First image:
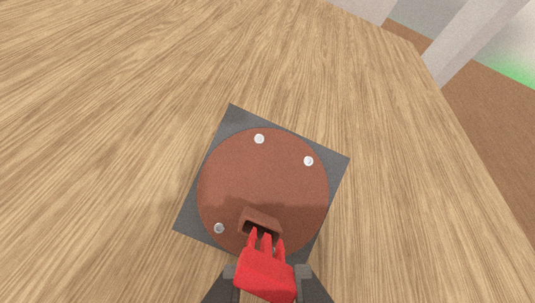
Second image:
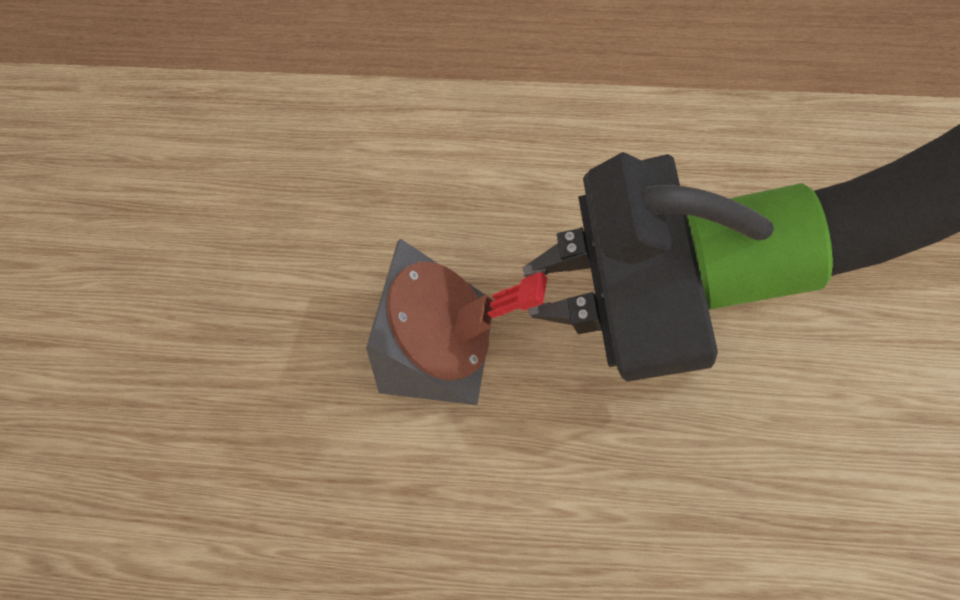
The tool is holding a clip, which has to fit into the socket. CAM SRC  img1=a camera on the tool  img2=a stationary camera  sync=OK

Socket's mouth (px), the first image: [260, 232]
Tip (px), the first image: [265, 237]
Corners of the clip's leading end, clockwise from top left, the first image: [253, 226], [282, 240], [278, 248], [249, 235]
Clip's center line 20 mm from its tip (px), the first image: [265, 256]
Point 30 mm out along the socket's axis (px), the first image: [264, 254]
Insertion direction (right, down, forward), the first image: [-0.08, 0.02, 1.00]
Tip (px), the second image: [492, 306]
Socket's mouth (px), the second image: [488, 310]
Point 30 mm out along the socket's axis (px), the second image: [518, 294]
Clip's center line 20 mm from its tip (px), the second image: [514, 297]
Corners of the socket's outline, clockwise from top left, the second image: [486, 296], [493, 301], [489, 325], [482, 320]
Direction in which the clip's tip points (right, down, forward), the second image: [-0.73, 0.29, 0.62]
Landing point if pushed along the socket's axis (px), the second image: [489, 307]
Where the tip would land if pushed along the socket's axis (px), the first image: [265, 236]

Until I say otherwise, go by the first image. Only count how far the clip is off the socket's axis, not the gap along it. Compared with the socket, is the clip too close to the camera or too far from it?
Too far

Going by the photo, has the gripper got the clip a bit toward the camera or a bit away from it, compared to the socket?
A bit away from the camera, 2.5 mm.

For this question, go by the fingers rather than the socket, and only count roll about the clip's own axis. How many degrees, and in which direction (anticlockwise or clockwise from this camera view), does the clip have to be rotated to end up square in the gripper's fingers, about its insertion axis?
26°, anticlockwise

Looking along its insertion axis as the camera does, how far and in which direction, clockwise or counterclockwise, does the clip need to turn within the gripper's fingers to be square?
It needs to turn 26° counterclockwise in the fingers.

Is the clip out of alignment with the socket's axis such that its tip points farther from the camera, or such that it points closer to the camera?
Closer

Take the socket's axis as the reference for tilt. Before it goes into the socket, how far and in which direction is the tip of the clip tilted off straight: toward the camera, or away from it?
4° toward the camera

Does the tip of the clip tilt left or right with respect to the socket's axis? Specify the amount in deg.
5 deg right

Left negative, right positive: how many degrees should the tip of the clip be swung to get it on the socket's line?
-5°

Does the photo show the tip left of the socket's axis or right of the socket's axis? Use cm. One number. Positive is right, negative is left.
0.21

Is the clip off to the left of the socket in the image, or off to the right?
It's off to the right.
